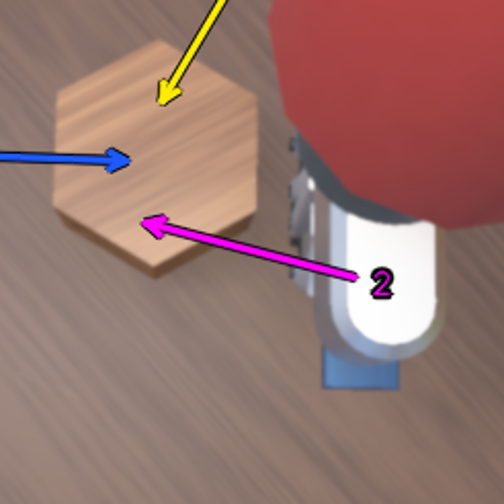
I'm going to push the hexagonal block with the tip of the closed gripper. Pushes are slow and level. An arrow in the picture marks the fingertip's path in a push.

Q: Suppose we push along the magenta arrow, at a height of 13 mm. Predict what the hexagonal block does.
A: It slides, and turns clockwise by about 15° (seen from above).
